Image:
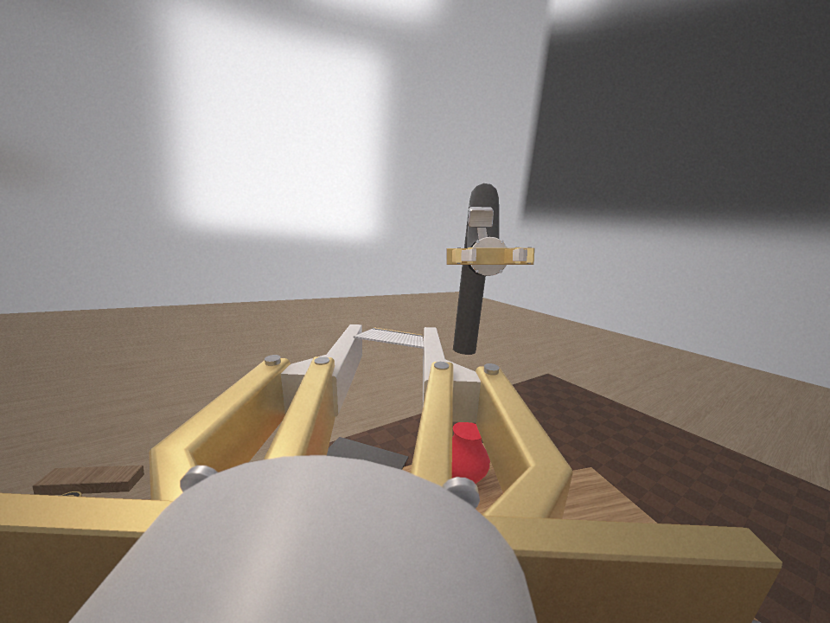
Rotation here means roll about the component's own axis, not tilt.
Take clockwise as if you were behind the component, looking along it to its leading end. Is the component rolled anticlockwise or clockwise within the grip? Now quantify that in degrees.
clockwise, 6°

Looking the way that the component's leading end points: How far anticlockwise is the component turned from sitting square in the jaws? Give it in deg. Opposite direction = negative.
-6
